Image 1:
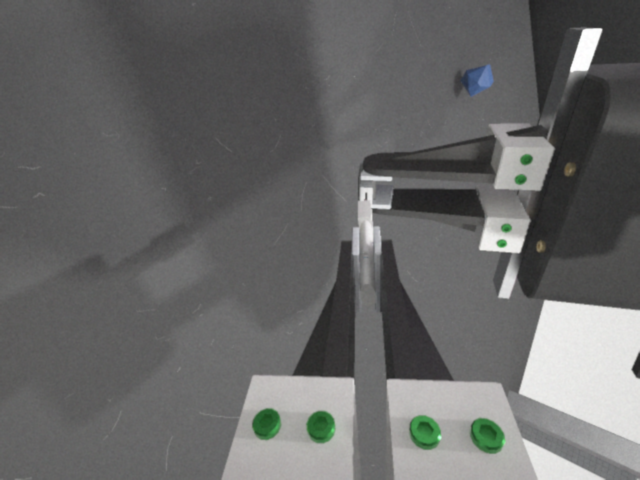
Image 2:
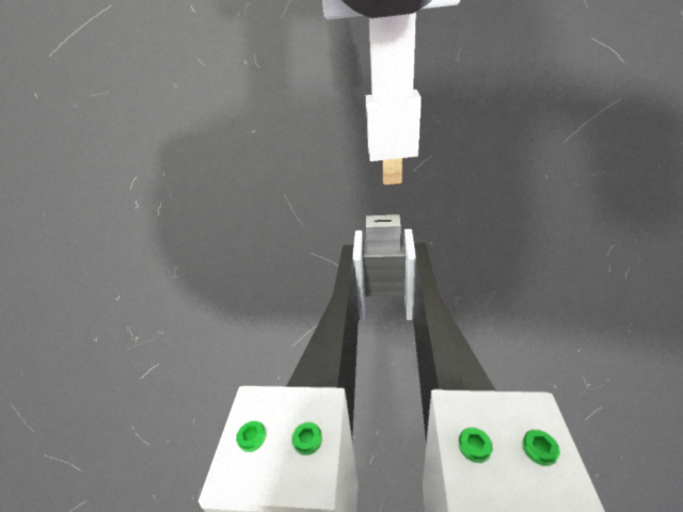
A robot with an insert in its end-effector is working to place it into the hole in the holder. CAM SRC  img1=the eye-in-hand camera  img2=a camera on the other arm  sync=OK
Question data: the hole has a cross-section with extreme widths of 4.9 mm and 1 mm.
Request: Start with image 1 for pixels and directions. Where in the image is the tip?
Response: x=365, y=203

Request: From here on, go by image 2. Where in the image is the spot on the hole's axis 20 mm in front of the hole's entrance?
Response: x=381, y=151

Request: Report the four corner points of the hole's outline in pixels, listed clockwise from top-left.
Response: x=374, y=220, x=391, y=219, x=391, y=221, x=374, y=222

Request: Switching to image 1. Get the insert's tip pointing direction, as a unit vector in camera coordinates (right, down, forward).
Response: [0.10, -0.56, 0.83]

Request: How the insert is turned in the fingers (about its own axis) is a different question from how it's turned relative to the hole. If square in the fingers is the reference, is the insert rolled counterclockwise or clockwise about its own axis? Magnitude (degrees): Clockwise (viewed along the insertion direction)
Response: counterclockwise, 4 degrees

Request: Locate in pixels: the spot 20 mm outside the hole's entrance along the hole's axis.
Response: x=364, y=219

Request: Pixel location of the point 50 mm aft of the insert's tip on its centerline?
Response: x=367, y=282

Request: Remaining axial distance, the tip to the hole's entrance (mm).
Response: 11.5 mm

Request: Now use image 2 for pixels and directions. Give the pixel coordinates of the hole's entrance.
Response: x=382, y=220

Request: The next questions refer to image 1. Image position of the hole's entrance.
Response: x=366, y=197

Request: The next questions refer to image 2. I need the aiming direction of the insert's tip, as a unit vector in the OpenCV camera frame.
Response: [0.10, 0.72, 0.69]

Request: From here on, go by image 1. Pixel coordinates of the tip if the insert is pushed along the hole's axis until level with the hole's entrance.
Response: x=366, y=191

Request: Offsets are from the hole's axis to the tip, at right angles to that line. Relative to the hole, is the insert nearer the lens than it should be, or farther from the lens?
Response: Nearer

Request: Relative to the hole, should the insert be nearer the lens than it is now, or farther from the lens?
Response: Farther

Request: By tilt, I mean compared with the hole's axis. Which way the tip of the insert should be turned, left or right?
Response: It should be turned to the right.

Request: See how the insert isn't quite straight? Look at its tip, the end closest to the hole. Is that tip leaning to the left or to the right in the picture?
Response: Left

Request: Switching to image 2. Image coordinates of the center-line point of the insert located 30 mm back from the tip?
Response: x=392, y=48

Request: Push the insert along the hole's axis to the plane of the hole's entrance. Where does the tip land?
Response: x=392, y=220

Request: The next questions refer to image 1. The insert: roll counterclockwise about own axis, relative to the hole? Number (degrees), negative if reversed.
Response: 6

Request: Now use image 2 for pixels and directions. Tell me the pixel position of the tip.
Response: x=392, y=183
